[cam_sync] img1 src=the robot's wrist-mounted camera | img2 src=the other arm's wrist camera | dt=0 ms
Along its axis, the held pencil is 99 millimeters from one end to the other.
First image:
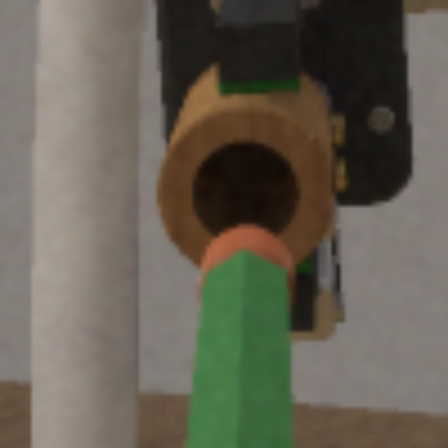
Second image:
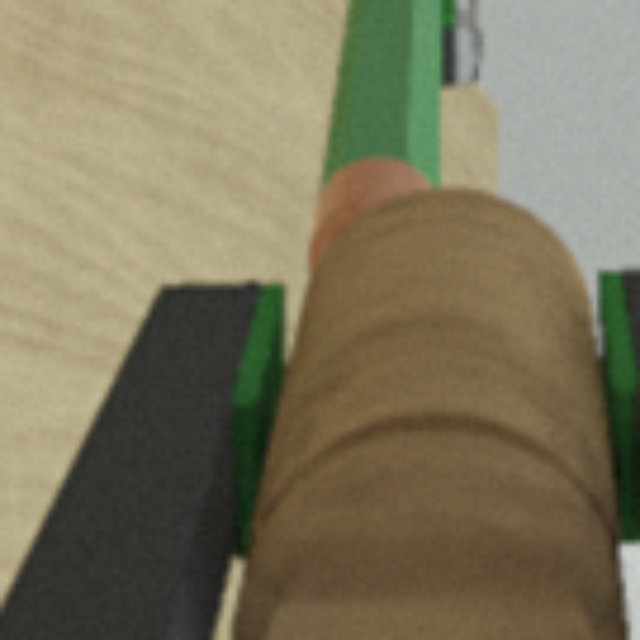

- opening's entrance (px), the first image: [245, 193]
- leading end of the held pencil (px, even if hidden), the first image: [247, 268]
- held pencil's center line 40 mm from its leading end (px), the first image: [243, 394]
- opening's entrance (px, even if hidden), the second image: [447, 330]
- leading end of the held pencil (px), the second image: [373, 266]
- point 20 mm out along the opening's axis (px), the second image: [452, 223]
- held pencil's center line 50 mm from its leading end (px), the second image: [389, 56]
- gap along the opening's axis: 11.4 mm
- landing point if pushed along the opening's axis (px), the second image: [364, 330]
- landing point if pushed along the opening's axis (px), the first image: [250, 242]

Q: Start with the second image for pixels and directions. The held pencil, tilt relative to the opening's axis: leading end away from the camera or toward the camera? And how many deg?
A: away, 1°

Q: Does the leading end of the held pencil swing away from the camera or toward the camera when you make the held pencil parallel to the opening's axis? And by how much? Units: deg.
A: toward, 1°

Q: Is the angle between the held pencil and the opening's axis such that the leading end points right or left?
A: right
